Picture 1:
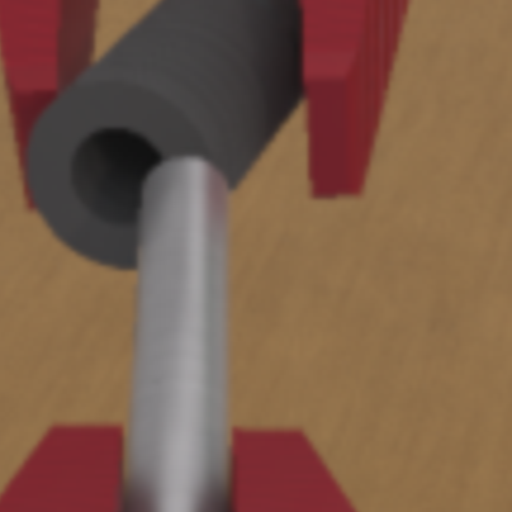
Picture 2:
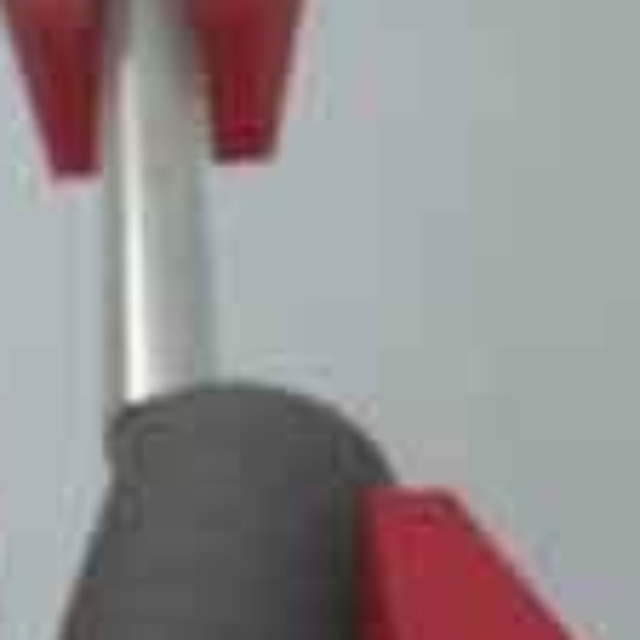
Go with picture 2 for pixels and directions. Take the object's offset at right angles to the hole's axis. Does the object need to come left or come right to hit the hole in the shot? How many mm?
Right, 6.7 mm
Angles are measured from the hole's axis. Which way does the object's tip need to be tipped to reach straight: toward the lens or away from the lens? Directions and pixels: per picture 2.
Away from the lens, by 11.7°.
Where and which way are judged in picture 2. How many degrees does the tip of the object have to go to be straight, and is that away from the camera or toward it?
11.7°, away from the camera
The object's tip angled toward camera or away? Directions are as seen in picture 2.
toward
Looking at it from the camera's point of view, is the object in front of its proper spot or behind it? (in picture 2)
behind
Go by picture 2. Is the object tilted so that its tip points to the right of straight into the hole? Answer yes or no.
yes
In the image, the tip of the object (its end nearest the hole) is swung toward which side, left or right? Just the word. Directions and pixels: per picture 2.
right
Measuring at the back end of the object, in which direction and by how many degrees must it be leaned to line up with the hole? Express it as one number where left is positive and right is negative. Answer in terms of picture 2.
-12.4°
